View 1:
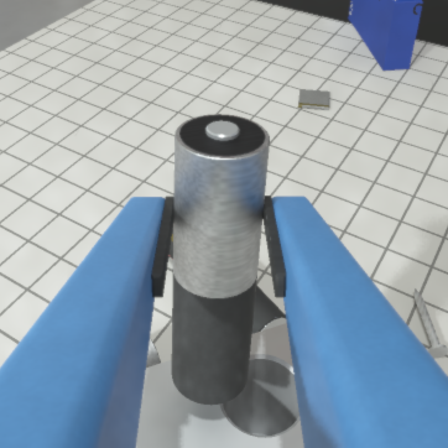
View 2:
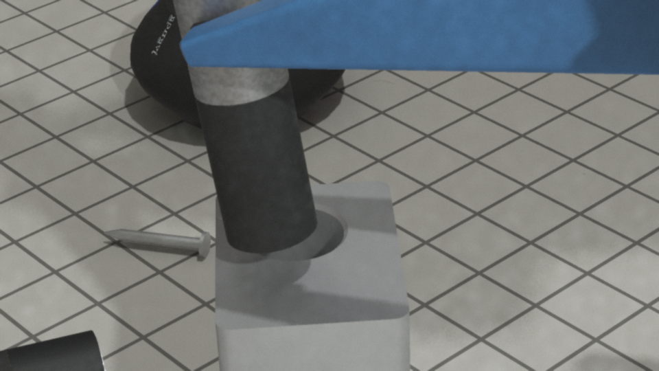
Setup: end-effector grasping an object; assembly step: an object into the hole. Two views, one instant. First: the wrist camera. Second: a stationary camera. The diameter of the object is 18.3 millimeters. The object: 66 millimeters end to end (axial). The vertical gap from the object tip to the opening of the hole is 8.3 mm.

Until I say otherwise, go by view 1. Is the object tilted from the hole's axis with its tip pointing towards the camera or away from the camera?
towards
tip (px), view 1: [209, 373]
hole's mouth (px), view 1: [262, 393]
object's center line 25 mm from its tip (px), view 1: [213, 293]
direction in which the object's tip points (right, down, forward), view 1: [-0.04, 0.89, 0.45]
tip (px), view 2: [272, 231]
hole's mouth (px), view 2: [295, 230]
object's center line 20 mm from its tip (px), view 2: [253, 141]
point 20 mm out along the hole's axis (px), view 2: [290, 147]
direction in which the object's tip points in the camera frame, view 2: [0.17, 0.88, 0.45]
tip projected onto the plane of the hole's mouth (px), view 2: [274, 265]
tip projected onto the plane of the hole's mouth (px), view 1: [210, 392]
